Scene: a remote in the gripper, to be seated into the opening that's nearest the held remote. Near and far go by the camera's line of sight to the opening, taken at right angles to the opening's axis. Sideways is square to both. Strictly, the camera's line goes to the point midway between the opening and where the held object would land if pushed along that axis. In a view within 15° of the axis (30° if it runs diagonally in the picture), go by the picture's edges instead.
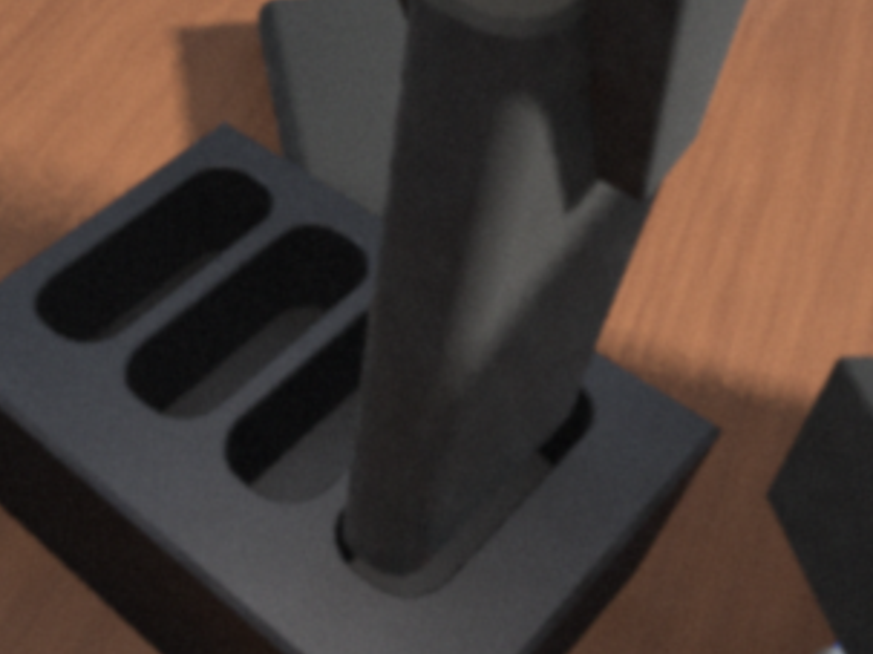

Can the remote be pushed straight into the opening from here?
Yes. It's lined up and straight, so slide it straight in.
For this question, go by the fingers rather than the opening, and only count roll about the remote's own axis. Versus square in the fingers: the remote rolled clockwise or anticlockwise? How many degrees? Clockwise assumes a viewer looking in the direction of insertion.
0 degrees
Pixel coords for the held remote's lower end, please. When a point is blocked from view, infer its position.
(459, 466)
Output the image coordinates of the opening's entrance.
(468, 467)
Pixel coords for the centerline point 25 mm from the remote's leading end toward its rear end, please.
(490, 355)
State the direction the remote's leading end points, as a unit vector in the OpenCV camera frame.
[0.03, 0.57, 0.82]
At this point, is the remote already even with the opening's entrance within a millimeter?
Yes
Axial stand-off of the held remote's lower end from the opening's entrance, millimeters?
0 mm
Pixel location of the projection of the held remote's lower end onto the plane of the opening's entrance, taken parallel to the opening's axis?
(459, 466)
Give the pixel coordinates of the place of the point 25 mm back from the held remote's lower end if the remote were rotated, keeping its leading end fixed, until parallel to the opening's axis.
(490, 355)
